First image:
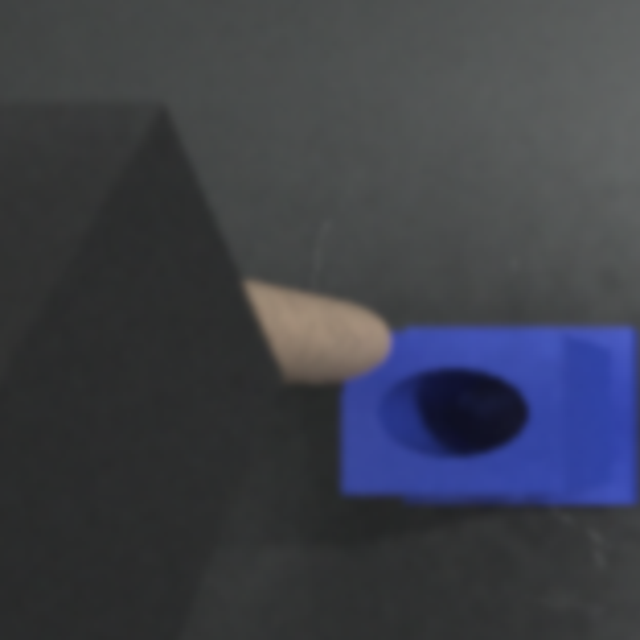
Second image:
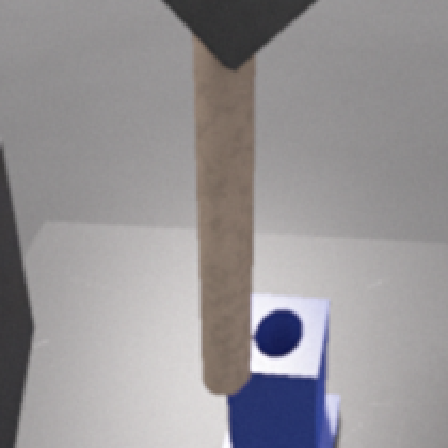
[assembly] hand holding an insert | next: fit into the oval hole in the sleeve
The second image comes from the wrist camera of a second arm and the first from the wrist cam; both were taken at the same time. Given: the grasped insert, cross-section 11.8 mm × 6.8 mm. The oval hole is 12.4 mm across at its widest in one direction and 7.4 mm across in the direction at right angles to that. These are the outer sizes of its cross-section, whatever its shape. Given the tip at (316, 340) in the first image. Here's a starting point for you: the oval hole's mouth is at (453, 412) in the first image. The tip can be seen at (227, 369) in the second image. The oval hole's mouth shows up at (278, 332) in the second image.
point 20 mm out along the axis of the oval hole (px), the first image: (364, 408)
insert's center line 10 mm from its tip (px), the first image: (270, 335)
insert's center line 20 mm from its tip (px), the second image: (226, 243)
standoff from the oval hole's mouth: 1 mm
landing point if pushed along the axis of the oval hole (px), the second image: (227, 376)
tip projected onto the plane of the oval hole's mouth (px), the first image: (322, 341)
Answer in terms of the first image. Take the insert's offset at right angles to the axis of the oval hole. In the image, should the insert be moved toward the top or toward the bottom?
Bottom
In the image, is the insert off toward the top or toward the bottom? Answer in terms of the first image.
Top
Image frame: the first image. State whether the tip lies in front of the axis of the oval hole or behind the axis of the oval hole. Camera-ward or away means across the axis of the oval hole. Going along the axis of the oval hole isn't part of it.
behind
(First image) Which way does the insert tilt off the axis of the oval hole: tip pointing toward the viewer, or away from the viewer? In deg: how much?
4 degrees away
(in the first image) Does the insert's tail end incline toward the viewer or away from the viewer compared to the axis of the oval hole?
toward
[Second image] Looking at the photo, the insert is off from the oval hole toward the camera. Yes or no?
Yes
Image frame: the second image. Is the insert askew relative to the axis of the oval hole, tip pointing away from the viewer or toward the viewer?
toward
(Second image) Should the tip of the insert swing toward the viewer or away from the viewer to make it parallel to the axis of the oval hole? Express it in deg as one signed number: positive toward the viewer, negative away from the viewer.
-3
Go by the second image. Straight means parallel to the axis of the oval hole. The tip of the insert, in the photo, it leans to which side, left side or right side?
left
